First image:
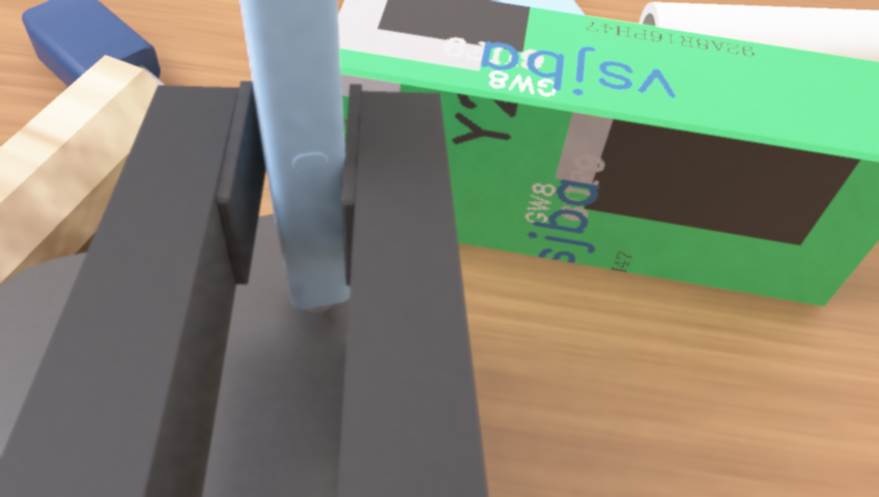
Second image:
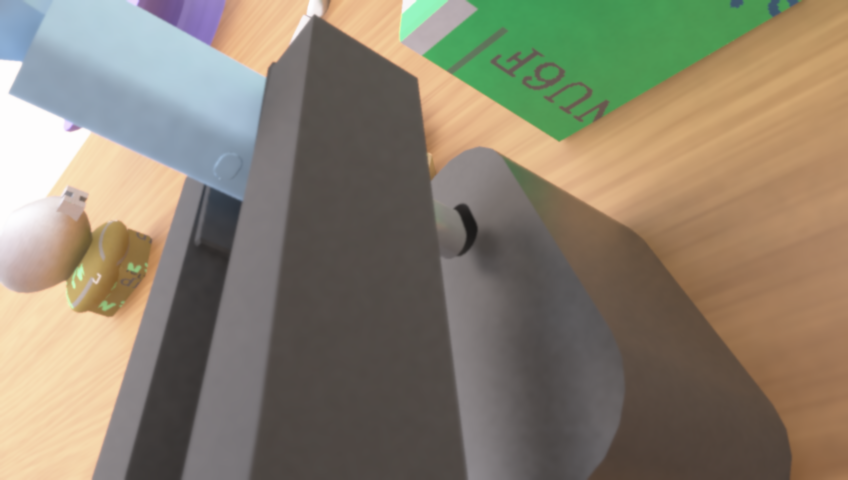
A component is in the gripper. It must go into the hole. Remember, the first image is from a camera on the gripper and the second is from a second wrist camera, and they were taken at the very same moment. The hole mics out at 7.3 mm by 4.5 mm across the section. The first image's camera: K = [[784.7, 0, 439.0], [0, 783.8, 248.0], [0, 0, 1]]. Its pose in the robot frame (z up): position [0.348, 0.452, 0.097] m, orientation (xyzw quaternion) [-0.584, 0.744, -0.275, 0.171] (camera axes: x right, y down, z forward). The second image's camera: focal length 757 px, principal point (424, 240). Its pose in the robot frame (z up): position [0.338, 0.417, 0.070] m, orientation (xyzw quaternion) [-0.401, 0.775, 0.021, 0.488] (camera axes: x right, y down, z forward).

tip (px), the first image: (315, 289)
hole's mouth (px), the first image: (308, 282)
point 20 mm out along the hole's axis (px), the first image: (294, 156)
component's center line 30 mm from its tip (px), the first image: (290, 59)
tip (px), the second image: (451, 235)
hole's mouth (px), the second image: (460, 229)
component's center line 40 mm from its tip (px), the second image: (61, 38)
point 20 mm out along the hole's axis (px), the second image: (302, 152)
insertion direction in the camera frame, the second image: [0.77, 0.36, 0.52]
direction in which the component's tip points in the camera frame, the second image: [0.78, 0.38, 0.49]
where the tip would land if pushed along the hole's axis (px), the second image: (468, 243)
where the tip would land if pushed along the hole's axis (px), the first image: (316, 301)
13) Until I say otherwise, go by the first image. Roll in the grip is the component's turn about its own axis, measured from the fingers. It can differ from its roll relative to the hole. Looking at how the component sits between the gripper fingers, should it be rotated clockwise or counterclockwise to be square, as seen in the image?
Clockwise
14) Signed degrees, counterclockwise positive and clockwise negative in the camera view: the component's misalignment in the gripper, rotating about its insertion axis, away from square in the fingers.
14°
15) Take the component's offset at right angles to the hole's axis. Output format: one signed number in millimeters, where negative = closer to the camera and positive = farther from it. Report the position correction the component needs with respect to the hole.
2.7
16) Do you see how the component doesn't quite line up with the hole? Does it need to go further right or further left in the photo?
It needs to go further left.
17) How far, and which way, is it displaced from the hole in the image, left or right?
0.7 mm right
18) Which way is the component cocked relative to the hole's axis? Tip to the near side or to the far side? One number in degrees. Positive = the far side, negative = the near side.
-2
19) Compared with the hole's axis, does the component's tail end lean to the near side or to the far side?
far side
